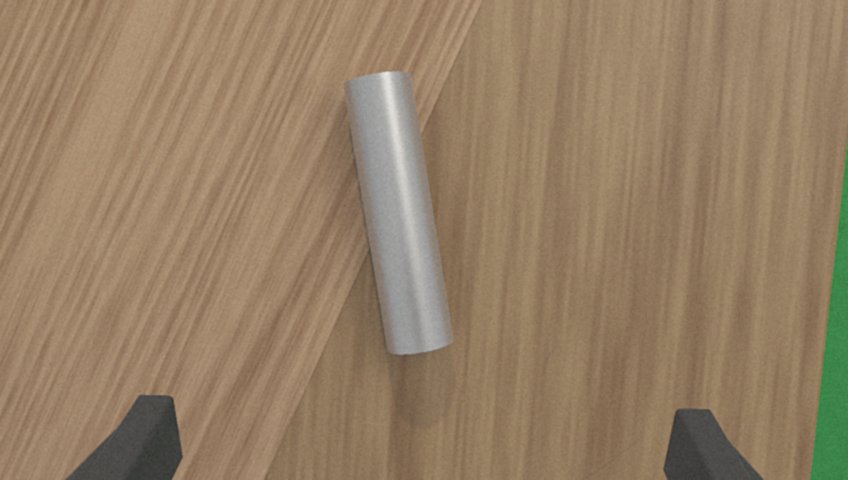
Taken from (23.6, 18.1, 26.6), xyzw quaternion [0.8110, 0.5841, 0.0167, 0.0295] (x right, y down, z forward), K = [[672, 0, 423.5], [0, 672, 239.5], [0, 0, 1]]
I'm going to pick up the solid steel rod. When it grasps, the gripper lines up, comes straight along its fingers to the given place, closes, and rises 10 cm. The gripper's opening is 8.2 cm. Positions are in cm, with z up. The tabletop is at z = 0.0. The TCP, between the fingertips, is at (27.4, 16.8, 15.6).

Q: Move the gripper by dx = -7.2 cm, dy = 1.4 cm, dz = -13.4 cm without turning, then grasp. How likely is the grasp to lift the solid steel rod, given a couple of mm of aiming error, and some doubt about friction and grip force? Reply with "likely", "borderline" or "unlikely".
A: unlikely

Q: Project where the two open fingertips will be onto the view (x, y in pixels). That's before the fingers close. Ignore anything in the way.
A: (285, 99) and (513, 105)

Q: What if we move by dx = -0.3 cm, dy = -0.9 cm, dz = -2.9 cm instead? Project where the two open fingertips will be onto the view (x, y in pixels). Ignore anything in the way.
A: (183, 381) and (573, 391)

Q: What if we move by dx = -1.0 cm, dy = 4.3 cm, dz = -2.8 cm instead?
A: (406, 272) and (802, 281)

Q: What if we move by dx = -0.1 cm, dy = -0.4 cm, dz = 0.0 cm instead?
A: (155, 430) and (643, 443)

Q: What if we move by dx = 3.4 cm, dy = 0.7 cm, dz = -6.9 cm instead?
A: (337, 448) and (638, 456)
